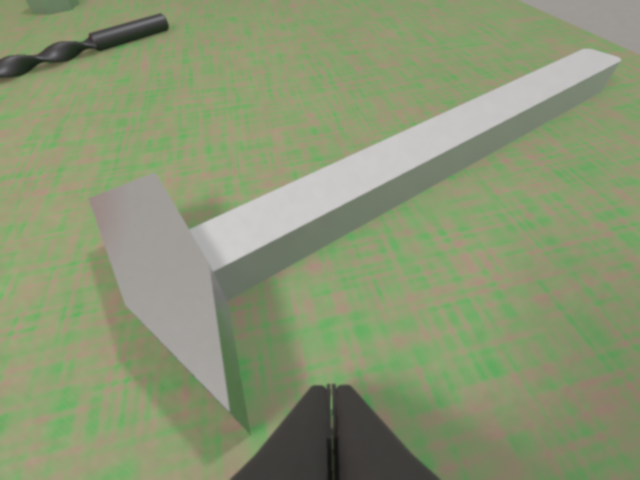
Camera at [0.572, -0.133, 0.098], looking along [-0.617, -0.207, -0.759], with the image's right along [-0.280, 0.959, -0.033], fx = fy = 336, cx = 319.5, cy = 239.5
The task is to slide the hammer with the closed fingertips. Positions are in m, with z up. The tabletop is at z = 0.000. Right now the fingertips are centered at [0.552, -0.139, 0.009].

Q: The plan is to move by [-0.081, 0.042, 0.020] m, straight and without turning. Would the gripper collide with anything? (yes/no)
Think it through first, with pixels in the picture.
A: Path of the gripper's tip: [331, 411] to [525, 167]
Height above the table: 0.009 m to 0.030 m
Nothing is in the way.
Answer: no

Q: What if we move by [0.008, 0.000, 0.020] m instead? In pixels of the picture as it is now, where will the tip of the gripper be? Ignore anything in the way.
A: [319, 428]

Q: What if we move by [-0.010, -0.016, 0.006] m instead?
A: [282, 346]
